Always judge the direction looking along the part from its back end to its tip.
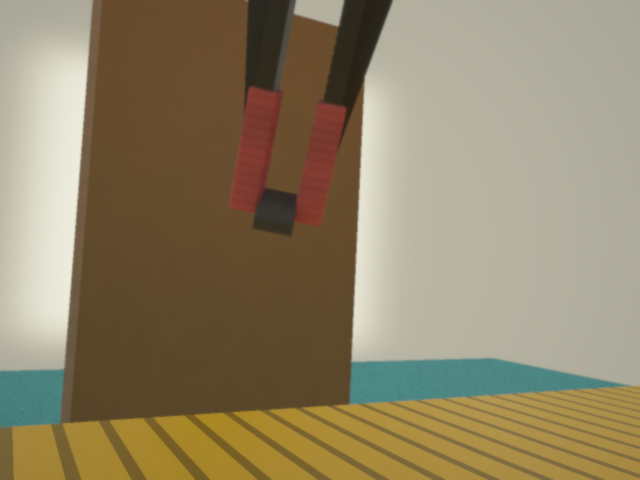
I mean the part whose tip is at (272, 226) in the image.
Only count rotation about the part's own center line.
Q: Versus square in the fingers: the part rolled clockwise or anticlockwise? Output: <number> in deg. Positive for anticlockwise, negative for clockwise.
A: 0
